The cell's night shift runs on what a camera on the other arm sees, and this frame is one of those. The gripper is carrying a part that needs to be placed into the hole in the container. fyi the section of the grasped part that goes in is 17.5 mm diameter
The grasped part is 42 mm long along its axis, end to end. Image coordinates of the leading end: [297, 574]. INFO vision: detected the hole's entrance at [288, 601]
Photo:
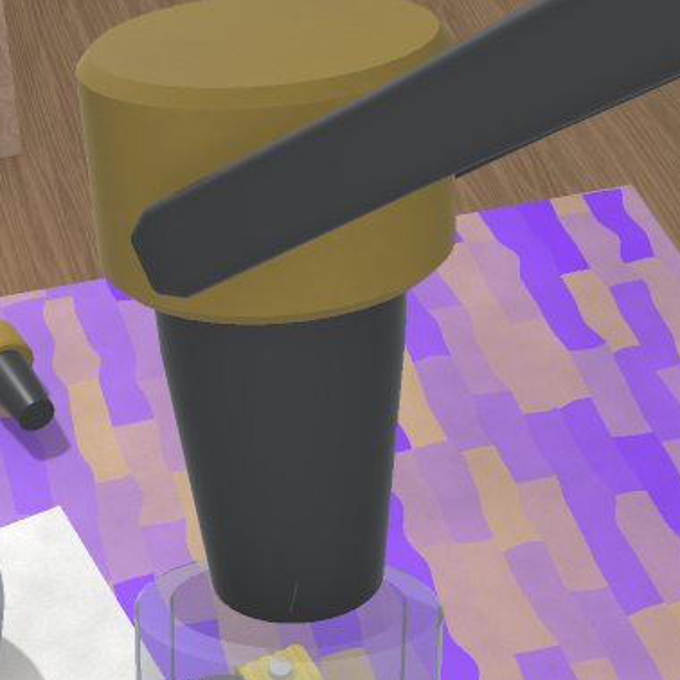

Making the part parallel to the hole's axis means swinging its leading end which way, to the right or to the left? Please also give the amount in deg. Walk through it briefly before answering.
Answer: Leading end at [297, 574]
30 mm back along its center line: [273, 207]
If it were straight, that would be at [303, 183]
The difference has a component of 28.4 px to the left
At about 14.32 px/mm, that's 28.4 / 14.32 = 2.0 mm
Its tail end leans asin(2.0 / 30) = 4° that way, so its leading end points to the right
Final answer: Left, 4°

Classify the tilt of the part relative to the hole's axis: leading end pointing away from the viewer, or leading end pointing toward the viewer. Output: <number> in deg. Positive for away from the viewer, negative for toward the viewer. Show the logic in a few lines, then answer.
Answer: If it were straight, the part would be seen about 69° from end-on
It's seen about 57° from end-on
Its tail end leans 69 - 57 = 12° toward the viewer, so its leading end points away from the viewer
Final answer: 12

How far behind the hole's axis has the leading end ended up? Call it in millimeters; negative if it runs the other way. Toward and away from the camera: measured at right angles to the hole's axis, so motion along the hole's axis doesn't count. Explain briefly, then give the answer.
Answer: Leading end at [297, 574], hole at [288, 601]
Gap along the axis ≈ 1.6 mm
Pushed straight in, it lands at [297, 593]
Its miss has a component of 7.6 px away from the viewer
Scale that way ≈ 4.82 px/mm
Offset = 7.6 / 4.82 = 1.6 mm
Final answer: 1.6

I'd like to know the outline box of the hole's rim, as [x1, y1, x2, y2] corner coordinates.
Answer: [170, 559, 406, 648]

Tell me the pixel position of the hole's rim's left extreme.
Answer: [170, 599]

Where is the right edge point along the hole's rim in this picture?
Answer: [406, 603]

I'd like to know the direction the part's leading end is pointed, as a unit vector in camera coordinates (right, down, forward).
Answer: [0.09, 0.85, 0.52]
